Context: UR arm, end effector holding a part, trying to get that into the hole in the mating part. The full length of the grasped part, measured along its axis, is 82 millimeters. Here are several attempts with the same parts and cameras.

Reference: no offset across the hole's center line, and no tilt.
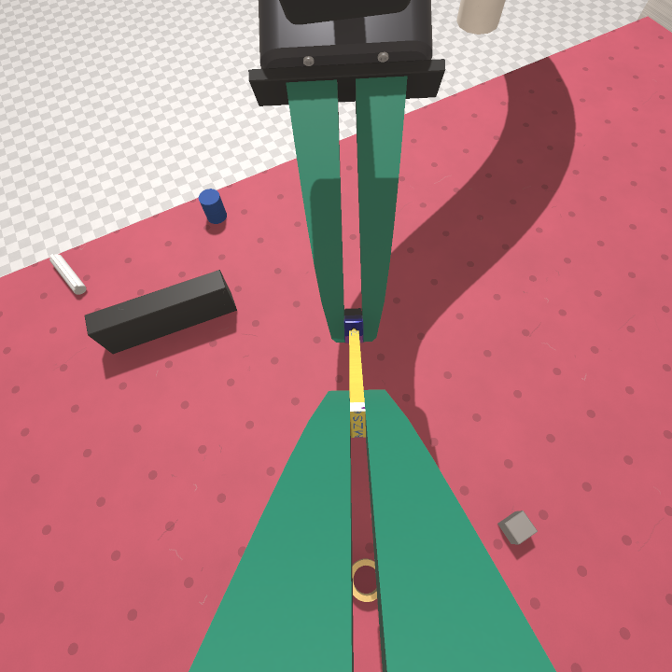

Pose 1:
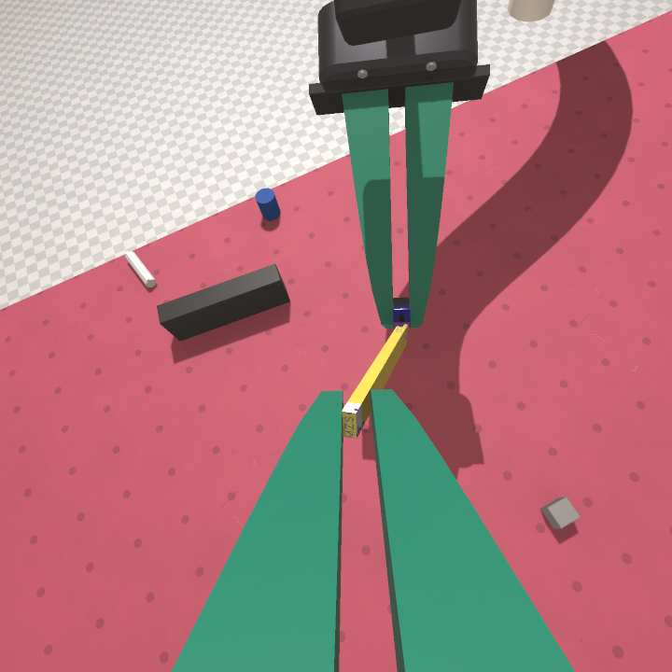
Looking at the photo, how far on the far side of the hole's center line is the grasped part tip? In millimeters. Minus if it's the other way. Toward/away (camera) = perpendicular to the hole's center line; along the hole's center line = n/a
-3.6
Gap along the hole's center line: 26.5 mm

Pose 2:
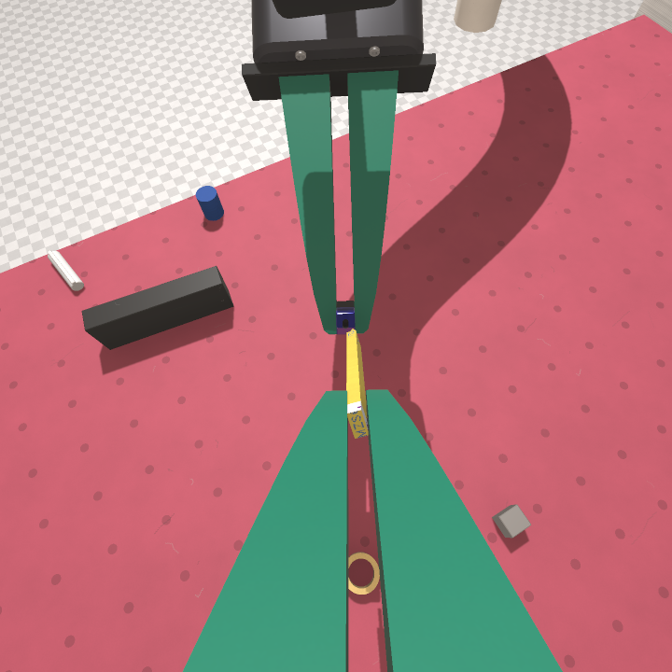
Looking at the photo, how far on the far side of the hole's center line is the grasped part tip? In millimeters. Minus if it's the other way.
3.3
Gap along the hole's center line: 3.7 mm

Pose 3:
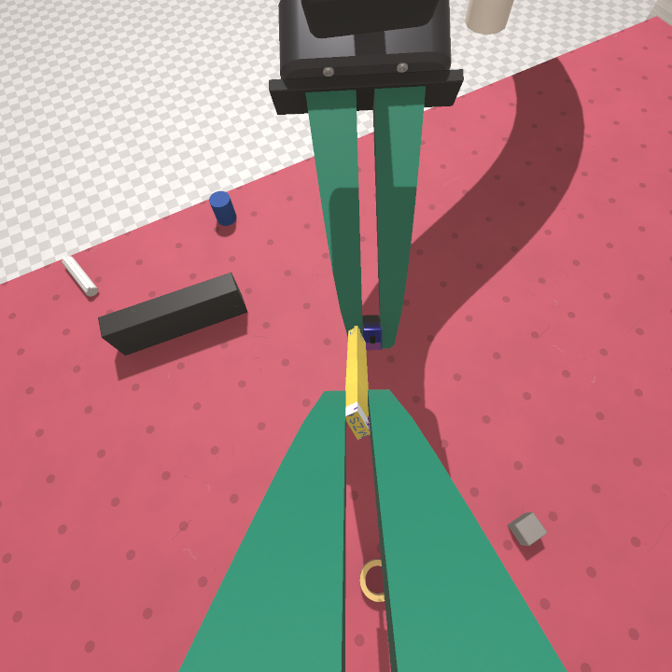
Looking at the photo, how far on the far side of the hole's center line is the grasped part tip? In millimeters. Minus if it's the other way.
-6.7
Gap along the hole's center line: 2.6 mm

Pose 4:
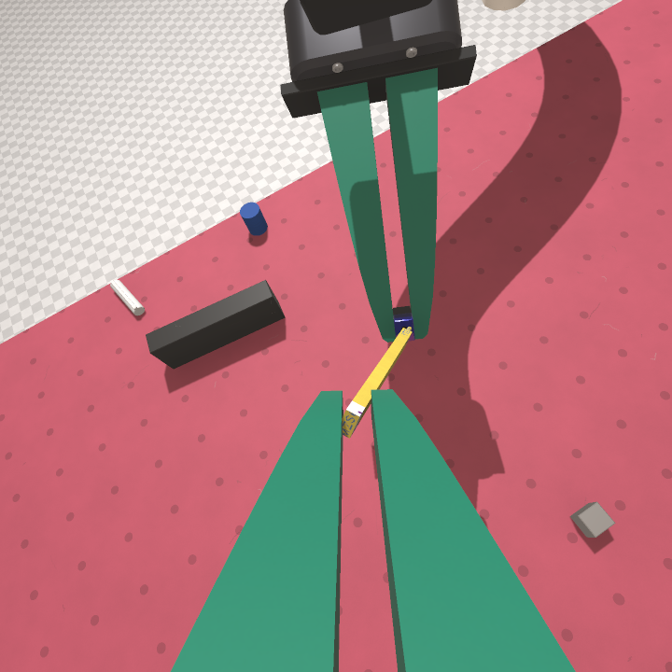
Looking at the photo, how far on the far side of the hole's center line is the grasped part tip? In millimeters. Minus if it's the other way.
-1.5
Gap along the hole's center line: 5.0 mm

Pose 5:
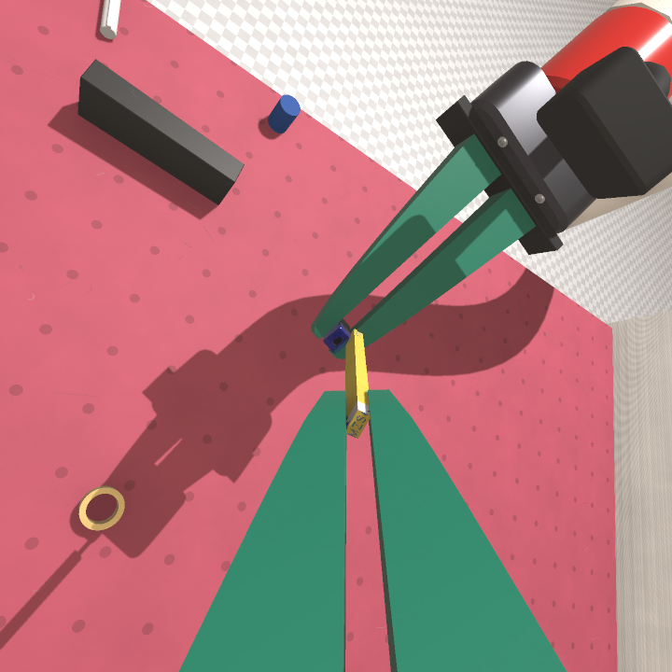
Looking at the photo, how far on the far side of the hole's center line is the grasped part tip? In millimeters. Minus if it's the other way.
-3.3
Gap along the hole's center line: 0.2 mm

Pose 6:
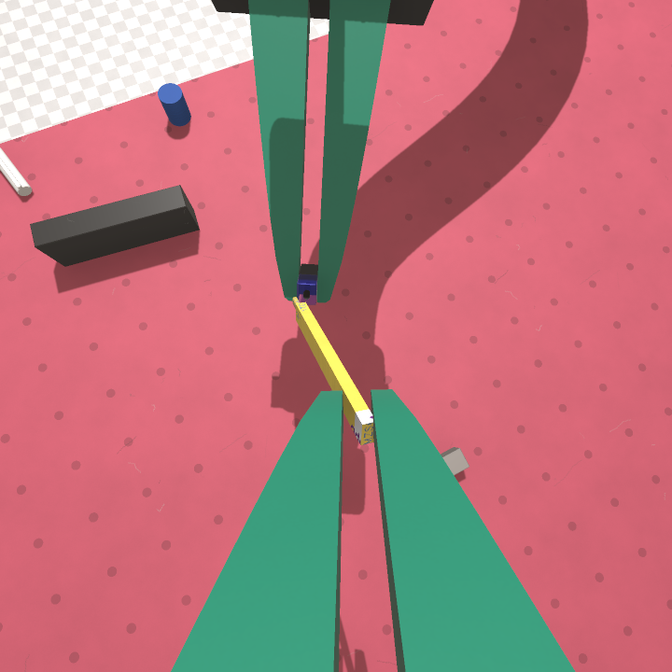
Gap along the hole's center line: 7.0 mm

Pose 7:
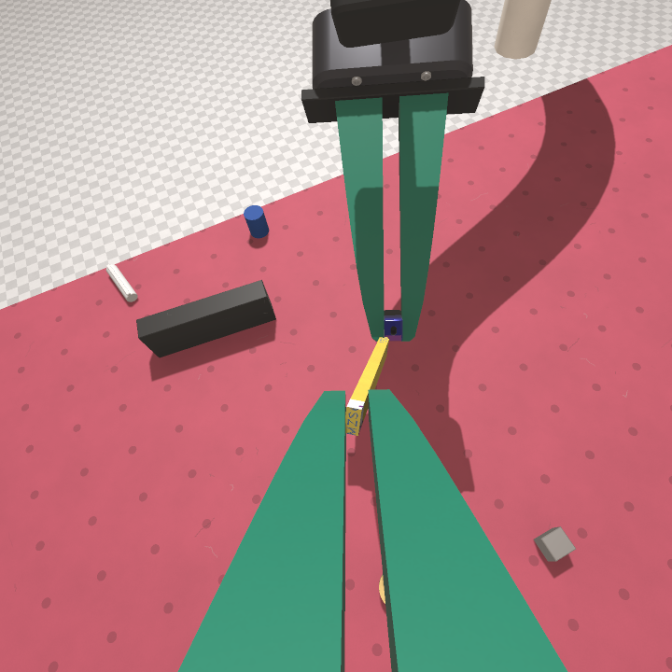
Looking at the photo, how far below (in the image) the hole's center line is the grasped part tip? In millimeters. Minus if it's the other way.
1.7
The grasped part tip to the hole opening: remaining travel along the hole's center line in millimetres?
Can't tell exactly when looking along the axis: roughly 9 to 30 mm. A side view would help.
